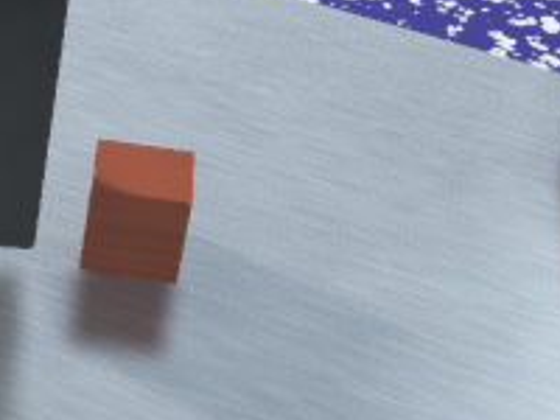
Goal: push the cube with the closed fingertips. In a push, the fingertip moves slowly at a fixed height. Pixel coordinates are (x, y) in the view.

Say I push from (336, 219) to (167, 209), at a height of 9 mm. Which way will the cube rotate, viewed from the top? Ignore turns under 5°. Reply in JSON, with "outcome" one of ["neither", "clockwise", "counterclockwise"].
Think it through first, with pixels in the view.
In the view, it goes mostly left.
The center of mass is at (136, 210). Projected to the push's height, it's at (134, 222).
The push's line passes above the center of mass.
Pushing left, above the center of mass, turns it counterclockwise.
Answer: {"outcome": "counterclockwise"}
